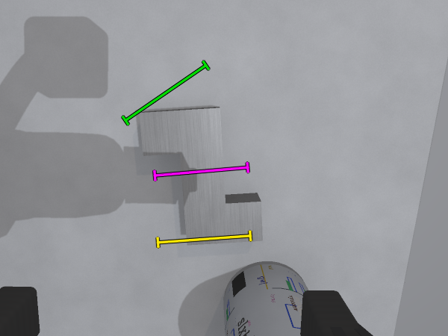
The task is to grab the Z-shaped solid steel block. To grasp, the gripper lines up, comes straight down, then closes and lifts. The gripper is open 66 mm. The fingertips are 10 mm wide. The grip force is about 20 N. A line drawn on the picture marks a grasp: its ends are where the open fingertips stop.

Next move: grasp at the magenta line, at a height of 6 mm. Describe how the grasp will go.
It's held firmly, and lifts cleanly.
